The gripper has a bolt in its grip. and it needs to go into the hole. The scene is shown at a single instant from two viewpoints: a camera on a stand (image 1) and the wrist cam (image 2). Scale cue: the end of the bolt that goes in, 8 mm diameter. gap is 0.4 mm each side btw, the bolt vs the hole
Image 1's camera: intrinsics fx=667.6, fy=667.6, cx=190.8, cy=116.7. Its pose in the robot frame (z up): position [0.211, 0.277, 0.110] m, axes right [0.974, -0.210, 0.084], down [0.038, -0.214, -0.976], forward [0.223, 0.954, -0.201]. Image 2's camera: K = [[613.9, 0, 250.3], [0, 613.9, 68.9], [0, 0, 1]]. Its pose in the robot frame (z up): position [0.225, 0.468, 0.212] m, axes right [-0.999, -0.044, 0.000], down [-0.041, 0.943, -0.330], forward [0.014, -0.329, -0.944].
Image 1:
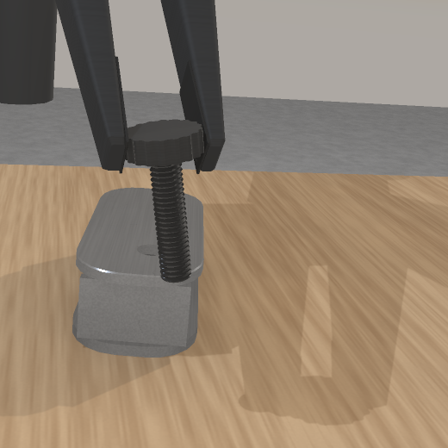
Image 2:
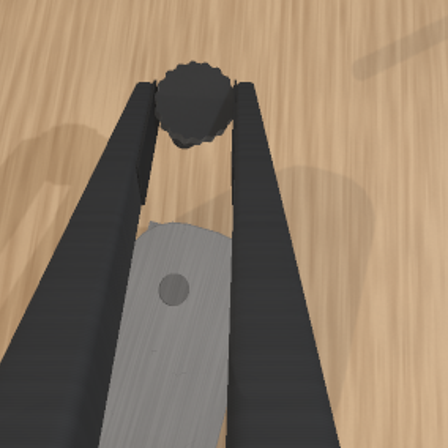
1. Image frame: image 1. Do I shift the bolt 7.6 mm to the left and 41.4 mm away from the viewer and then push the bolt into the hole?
Not yet. Tilt the bolt's back end 10 deg to the right and 3 deg away from the viewer, pivoting on its leading end. Then make that move, and slide it straight in.
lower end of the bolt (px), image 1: (176, 275)
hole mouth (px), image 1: (150, 249)
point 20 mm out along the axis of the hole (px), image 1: (155, 189)
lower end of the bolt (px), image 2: (184, 136)
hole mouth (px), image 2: (173, 289)
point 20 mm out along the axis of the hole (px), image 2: (164, 290)
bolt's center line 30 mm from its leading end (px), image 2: (193, 108)
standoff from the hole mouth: 11.3 mm
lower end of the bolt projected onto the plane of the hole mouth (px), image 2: (188, 144)
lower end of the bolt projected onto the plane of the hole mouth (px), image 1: (172, 317)

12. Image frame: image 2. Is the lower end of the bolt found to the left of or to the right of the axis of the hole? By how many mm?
right, 2.7 mm

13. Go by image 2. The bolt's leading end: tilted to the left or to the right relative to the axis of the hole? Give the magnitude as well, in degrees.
left, 10 deg

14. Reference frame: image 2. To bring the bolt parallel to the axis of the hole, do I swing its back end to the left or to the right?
left
